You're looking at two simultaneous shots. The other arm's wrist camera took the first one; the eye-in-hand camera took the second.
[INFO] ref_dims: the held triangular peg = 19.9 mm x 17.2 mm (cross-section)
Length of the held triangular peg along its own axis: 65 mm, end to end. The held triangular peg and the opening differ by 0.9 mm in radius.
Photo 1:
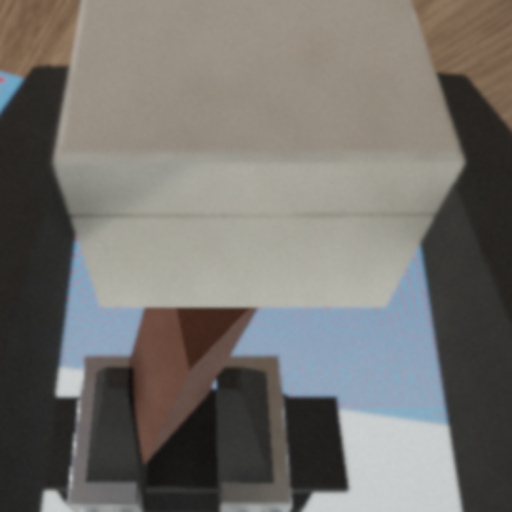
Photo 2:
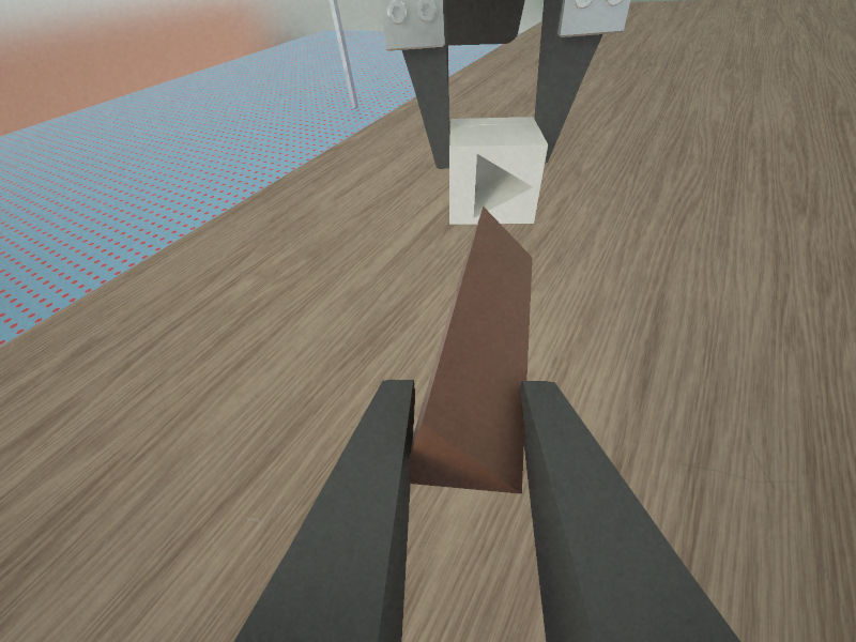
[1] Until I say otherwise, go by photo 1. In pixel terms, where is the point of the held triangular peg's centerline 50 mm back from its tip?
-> (168, 386)
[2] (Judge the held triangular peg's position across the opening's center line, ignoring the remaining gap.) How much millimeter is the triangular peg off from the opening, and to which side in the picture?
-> 3 mm to the left
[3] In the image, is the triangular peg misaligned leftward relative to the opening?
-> Yes
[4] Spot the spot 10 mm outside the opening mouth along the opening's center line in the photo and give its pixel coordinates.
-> (233, 223)
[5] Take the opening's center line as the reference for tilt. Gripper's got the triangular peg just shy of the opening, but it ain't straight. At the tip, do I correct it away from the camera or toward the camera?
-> Toward
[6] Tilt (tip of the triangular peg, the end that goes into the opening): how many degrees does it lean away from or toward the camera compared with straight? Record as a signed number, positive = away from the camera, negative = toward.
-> 2°
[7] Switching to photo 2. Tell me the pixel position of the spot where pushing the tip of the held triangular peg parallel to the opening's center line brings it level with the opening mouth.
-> (484, 187)
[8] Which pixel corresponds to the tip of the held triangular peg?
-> (492, 245)
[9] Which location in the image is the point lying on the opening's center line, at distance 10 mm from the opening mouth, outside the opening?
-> (496, 200)
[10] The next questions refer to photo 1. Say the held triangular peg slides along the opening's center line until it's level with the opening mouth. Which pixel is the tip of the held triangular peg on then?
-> (209, 188)
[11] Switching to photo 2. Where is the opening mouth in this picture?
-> (494, 187)
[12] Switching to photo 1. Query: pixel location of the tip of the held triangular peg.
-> (208, 295)
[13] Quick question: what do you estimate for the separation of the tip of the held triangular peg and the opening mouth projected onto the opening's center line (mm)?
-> 37 mm
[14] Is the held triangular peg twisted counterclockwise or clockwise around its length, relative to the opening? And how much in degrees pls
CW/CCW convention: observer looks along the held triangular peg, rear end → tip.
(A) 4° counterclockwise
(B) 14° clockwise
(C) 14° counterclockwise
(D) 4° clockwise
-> B
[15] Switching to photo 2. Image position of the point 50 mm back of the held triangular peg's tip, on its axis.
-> (462, 389)
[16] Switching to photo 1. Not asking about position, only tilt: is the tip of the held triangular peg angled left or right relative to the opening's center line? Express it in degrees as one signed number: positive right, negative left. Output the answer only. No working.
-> 10
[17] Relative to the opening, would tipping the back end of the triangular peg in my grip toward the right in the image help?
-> Yes
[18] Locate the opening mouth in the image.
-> (236, 188)
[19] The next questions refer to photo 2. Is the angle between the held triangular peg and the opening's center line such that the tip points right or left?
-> Right
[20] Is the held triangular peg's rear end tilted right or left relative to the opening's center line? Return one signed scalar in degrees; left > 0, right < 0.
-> 9
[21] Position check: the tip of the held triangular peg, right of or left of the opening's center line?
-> Left
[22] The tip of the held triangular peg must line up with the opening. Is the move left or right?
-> Right
